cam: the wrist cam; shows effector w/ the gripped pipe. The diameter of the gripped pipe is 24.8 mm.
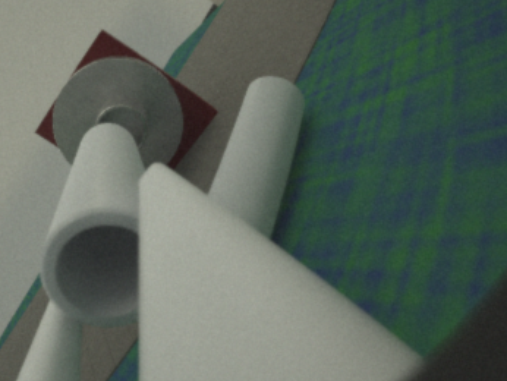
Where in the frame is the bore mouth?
(120, 131)
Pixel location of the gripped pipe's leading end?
(108, 151)
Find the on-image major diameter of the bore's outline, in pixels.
47 px
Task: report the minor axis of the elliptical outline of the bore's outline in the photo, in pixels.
45 px
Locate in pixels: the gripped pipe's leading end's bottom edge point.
(107, 179)
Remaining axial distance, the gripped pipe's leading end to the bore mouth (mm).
Can't tell exactly from this far: roughly 36 to 60 mm. A closer look would help.
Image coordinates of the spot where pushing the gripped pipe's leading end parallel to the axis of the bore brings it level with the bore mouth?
(113, 126)
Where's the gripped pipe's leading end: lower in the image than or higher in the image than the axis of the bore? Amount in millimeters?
higher, 2.4 mm
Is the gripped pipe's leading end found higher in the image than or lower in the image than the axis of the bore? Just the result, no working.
higher
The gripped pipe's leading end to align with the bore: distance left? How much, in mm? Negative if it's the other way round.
-3.7
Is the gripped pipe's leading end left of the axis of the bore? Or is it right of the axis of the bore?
left
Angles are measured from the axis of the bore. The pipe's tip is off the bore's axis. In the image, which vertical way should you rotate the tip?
Up
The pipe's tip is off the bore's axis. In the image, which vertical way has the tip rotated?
Down
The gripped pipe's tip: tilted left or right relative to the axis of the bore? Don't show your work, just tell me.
left
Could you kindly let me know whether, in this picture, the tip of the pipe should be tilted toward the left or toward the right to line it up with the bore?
The tip should be tilted toward the right.
